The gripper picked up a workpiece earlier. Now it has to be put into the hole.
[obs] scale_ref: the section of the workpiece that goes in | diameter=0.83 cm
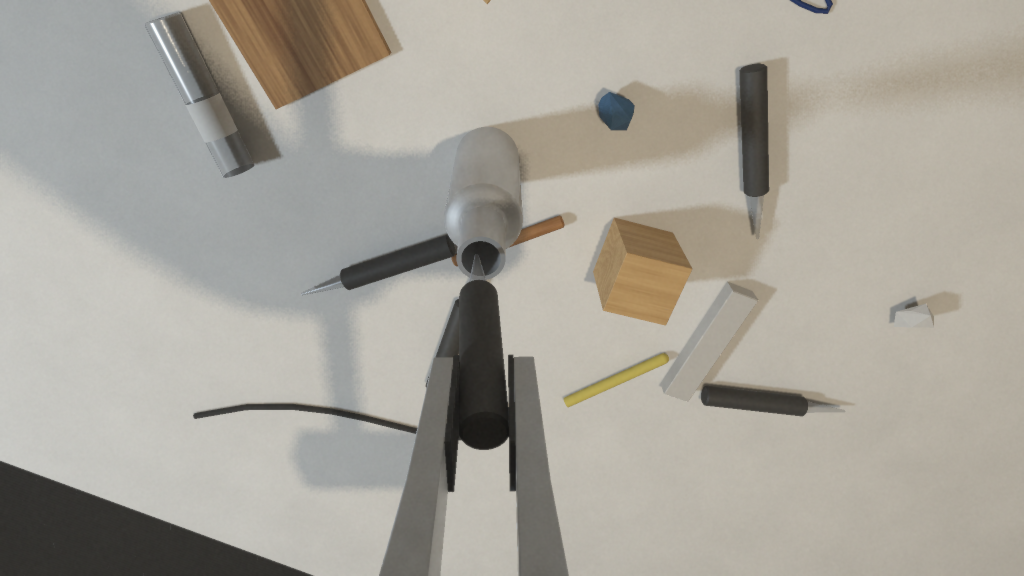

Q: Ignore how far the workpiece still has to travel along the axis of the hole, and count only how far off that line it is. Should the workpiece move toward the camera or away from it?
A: away

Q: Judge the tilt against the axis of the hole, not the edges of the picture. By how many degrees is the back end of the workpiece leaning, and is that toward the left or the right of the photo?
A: 3°, toward the right.

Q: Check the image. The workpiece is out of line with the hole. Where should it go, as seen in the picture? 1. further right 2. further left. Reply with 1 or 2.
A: 1

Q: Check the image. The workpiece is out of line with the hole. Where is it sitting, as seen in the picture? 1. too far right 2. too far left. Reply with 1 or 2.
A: 2
